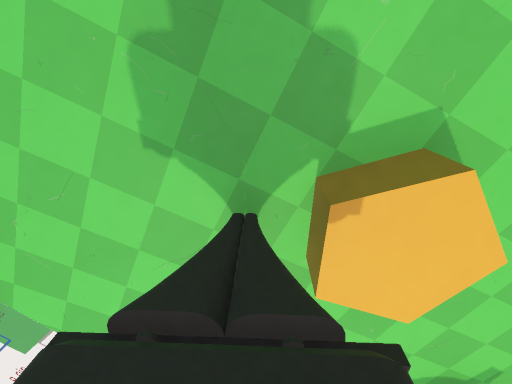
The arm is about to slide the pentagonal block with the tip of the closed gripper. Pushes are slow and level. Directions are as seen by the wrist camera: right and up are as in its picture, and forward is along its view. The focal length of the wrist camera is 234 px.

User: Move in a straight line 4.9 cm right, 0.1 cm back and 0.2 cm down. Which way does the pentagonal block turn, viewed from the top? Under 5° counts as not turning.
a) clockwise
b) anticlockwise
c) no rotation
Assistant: c

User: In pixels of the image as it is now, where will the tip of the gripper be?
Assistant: [340, 224]

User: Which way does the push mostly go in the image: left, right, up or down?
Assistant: right
